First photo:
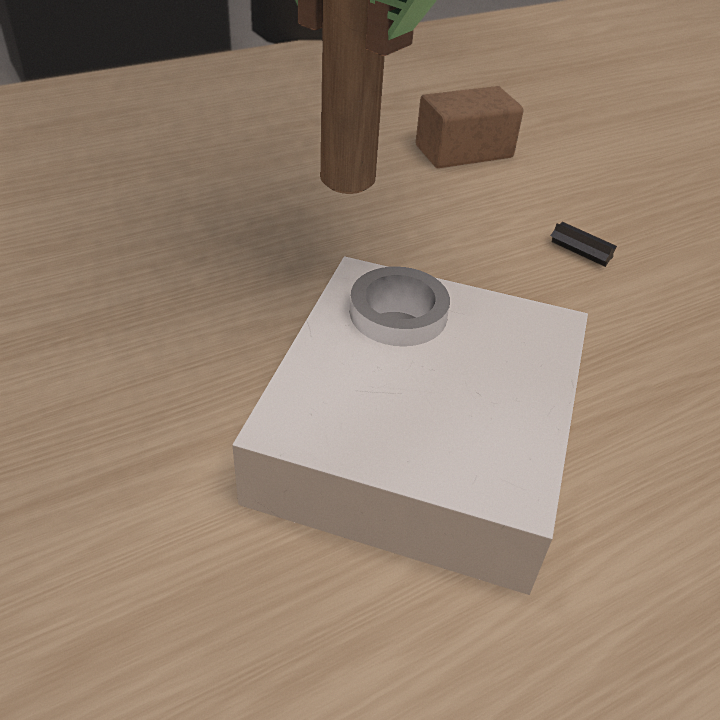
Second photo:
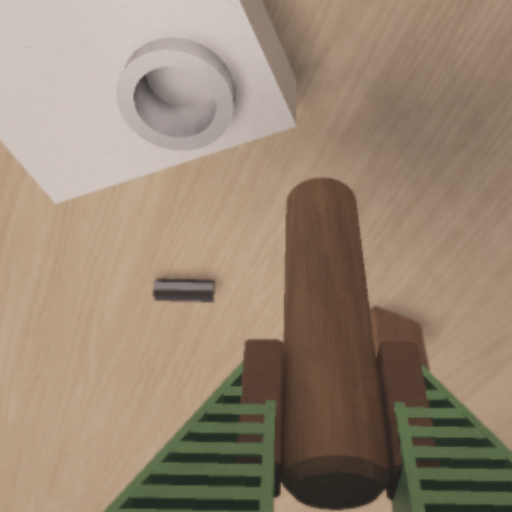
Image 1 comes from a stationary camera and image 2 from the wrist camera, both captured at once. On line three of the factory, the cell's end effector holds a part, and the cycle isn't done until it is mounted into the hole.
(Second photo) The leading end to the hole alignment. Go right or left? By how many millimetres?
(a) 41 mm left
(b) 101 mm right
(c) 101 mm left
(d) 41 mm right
a
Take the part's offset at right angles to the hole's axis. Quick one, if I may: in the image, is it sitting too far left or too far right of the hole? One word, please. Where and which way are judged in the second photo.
right
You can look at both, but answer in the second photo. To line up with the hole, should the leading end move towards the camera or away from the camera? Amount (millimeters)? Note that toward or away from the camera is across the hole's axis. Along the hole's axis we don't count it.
Towards, 14 mm
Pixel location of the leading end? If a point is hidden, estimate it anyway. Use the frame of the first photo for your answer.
(347, 182)
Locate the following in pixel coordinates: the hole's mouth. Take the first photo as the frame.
(400, 296)
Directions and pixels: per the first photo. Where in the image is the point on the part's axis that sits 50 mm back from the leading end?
(354, 26)
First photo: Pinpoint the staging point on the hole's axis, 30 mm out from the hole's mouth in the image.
(409, 212)
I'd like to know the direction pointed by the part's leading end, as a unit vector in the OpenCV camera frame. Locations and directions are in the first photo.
[-0.05, 0.73, 0.69]
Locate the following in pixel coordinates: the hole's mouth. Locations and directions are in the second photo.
(175, 103)
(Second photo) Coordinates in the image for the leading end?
(320, 200)
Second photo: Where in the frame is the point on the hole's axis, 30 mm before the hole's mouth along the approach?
(153, 175)
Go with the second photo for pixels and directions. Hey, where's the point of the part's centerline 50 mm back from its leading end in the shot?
(329, 369)
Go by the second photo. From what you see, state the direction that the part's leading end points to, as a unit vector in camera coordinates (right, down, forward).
[0.02, -0.64, 0.77]
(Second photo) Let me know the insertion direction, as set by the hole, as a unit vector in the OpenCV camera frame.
[0.02, -0.64, 0.77]
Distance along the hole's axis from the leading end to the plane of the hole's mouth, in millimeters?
16 mm
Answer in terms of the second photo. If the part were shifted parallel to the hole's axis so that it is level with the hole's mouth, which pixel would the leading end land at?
(319, 163)
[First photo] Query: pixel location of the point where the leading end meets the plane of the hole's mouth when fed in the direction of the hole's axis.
(345, 222)
